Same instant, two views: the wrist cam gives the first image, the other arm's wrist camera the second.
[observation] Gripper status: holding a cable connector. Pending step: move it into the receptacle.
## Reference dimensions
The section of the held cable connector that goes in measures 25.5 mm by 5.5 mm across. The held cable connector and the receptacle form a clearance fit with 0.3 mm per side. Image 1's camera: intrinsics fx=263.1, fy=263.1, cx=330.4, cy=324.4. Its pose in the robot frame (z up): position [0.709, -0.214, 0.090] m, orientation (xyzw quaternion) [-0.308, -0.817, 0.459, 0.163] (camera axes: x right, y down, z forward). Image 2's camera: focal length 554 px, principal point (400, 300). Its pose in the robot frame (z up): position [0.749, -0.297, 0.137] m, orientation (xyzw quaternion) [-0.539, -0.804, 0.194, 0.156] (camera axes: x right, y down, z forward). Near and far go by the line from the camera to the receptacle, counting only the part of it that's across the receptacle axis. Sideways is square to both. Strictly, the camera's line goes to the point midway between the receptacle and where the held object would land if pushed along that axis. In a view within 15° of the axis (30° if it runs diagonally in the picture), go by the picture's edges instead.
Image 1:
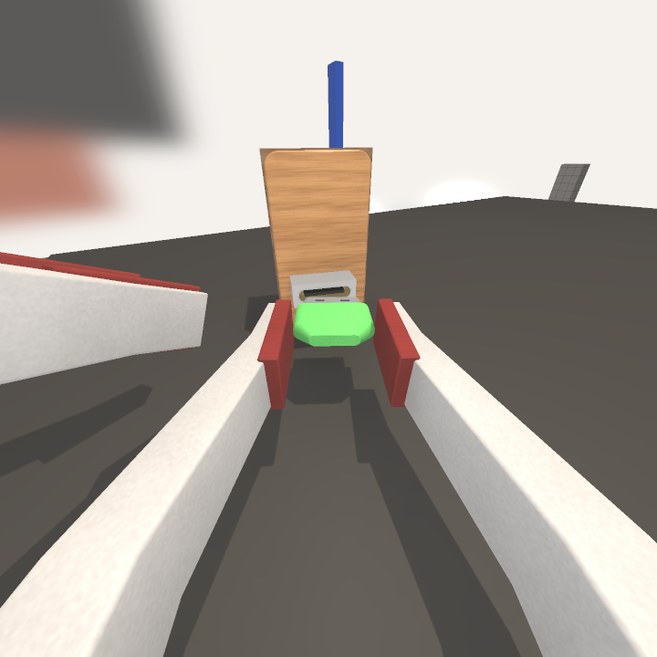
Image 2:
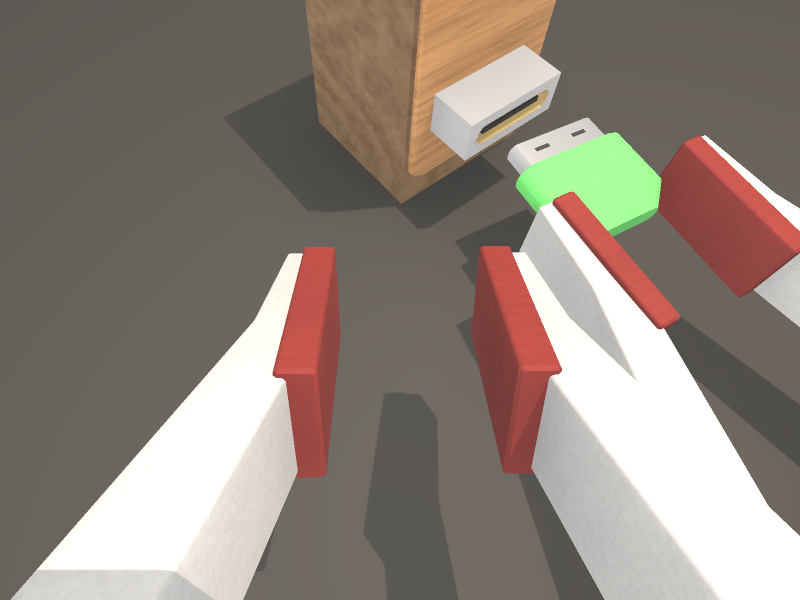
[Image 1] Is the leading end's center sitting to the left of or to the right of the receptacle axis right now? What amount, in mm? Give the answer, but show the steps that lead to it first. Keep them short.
Leading end at (332, 302), receptacle at (325, 293)
Gap along the axis ≈ 11.4 mm
Pushed straight in, it lands at (327, 292)
Its miss has a component of 2.6 px to the right
Scale that way ≈ 2.0 px/mm
Offset = 2.6 / 2.0 = 1.3 mm
Answer: right, 1.3 mm
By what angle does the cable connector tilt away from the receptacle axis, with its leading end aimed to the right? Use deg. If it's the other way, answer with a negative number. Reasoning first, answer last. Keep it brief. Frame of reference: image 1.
Leading end at (332, 302)
30 mm back along its center line: (334, 339)
If it were straight, that would be at (349, 337)
The difference has a component of 14.1 px to the left
At about 2.71 px/mm, that's 14.1 / 2.71 = 5.2 mm
Its tail end leans asin(5.2 / 30) = 10° that way, so its leading end points to the right
Answer: +10
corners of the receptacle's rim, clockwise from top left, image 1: (298, 290), (350, 285), (350, 296), (299, 302)
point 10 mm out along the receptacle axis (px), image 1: (329, 302)
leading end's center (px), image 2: (548, 138)
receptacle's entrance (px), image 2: (513, 116)
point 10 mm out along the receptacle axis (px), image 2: (540, 139)
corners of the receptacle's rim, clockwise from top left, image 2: (479, 129), (550, 86), (544, 104), (475, 147)
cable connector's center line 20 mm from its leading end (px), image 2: (597, 194)
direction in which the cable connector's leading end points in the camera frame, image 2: [-0.49, -0.78, 0.39]
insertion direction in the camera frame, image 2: [-0.64, -0.69, 0.35]
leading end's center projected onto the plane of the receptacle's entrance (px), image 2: (516, 112)
